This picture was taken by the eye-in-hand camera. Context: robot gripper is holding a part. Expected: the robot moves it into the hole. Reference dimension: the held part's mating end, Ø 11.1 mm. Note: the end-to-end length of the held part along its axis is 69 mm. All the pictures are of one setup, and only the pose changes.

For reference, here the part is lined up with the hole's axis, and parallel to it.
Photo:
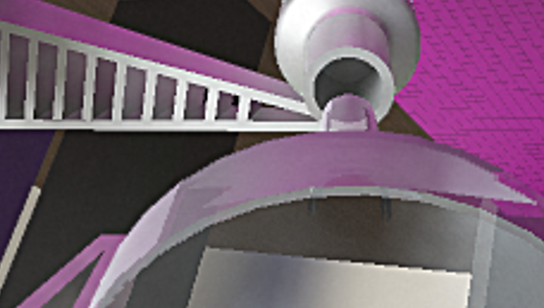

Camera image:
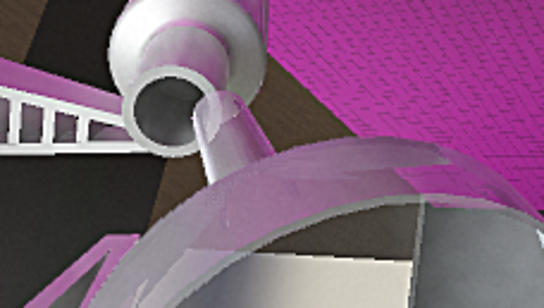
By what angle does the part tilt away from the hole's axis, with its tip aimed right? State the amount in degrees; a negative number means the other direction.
-15
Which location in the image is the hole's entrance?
(172, 112)
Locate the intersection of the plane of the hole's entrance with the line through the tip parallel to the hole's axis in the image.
(221, 106)
